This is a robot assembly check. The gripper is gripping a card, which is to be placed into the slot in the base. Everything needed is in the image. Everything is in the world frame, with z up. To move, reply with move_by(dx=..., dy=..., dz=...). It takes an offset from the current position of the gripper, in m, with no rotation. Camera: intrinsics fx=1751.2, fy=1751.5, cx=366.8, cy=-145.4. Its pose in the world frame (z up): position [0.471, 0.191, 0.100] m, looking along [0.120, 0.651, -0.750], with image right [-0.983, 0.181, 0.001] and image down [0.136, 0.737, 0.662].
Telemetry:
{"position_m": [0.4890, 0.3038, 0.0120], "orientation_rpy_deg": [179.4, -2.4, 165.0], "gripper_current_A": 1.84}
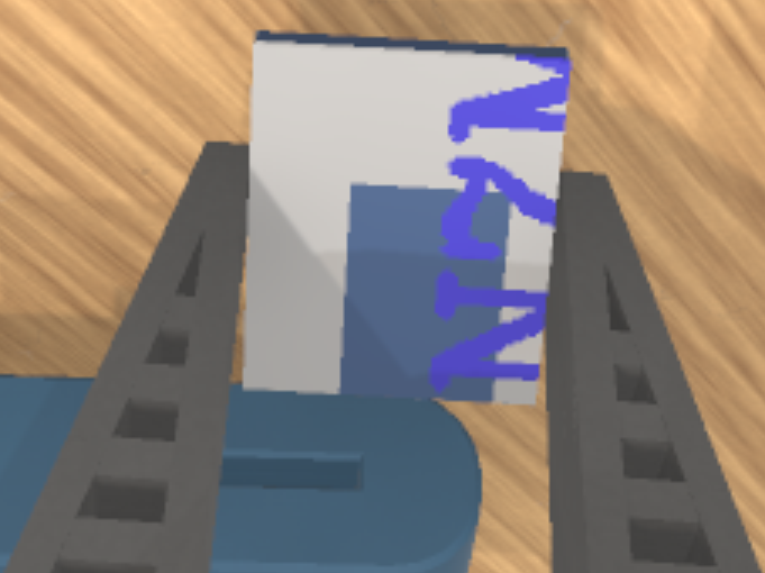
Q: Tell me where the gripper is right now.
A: [0.4890, 0.3038, 0.0120]
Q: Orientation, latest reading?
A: [179.4, -2.4, 165.0]
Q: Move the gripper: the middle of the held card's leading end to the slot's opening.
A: move_by(dx=0.0173, dy=0.0121, dz=-0.0015)
